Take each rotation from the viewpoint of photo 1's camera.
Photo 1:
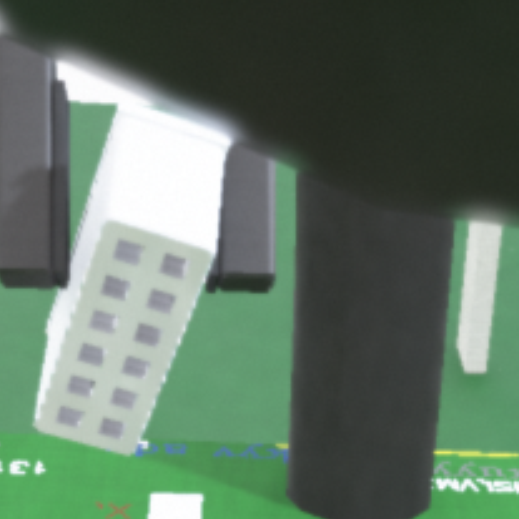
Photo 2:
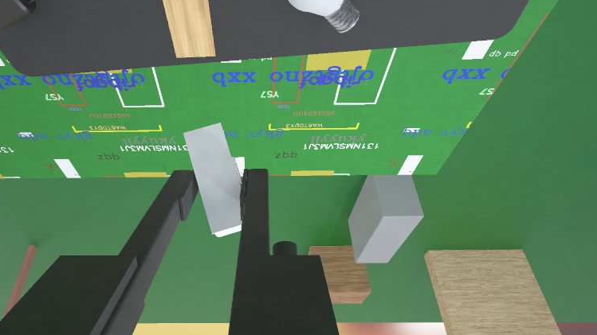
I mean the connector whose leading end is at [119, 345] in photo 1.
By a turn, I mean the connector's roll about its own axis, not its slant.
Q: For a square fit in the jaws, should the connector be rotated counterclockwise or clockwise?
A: counterclockwise

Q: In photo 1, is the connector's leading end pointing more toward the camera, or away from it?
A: toward
